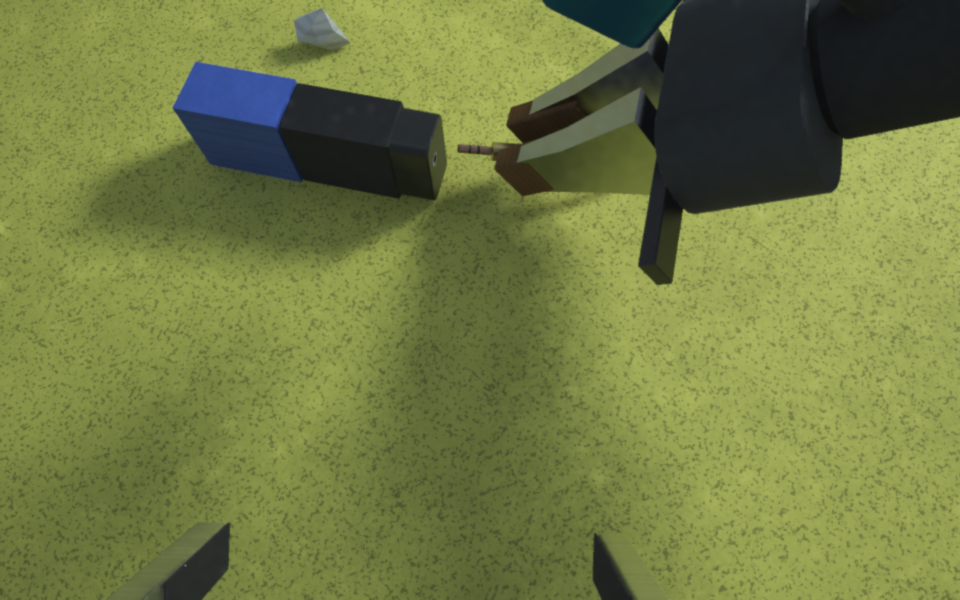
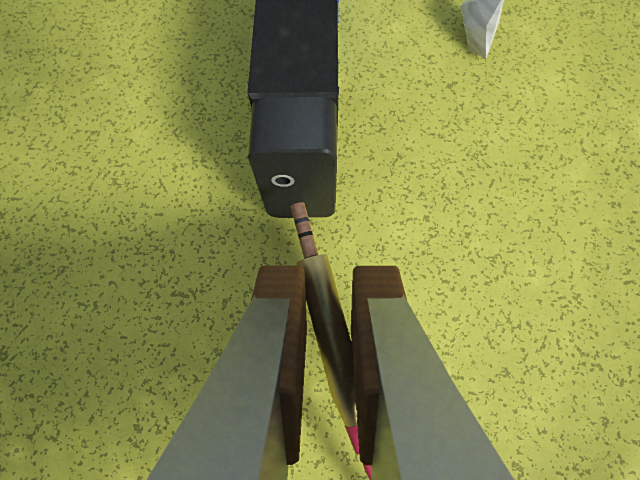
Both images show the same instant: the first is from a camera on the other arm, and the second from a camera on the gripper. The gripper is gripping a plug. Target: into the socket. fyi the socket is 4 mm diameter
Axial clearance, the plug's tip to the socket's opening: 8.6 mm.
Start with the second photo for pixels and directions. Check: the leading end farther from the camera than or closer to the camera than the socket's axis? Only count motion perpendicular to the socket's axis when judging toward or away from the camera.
Closer
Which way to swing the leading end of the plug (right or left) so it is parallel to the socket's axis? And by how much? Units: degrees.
Right, 16°
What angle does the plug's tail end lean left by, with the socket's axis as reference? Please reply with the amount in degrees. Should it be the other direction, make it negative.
-16
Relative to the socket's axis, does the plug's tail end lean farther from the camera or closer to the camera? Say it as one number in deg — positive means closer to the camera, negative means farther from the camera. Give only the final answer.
-11
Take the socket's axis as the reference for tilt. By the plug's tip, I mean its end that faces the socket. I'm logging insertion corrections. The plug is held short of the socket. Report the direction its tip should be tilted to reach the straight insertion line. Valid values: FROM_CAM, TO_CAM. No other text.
FROM_CAM
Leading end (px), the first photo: (457, 148)
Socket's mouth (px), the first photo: (435, 158)
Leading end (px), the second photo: (296, 203)
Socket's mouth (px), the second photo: (282, 180)
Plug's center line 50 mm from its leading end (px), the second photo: (353, 414)
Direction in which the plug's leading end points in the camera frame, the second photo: [-0.26, -0.95, 0.16]
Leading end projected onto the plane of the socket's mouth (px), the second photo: (297, 172)
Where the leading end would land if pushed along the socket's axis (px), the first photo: (436, 144)
